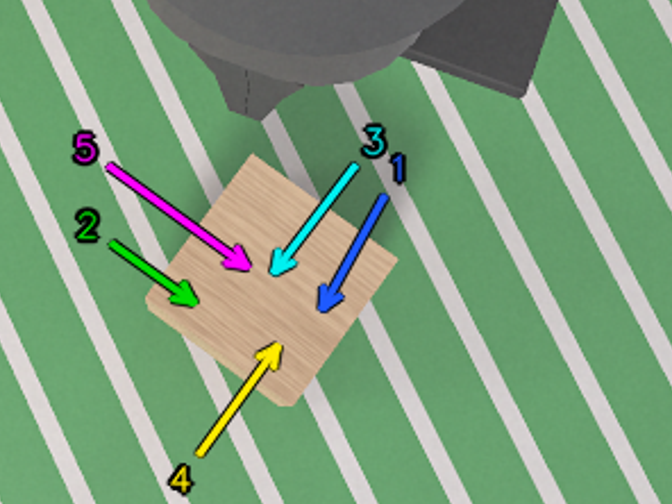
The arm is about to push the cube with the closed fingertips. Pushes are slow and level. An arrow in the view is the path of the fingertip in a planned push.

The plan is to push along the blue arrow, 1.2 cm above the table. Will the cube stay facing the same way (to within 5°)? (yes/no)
no
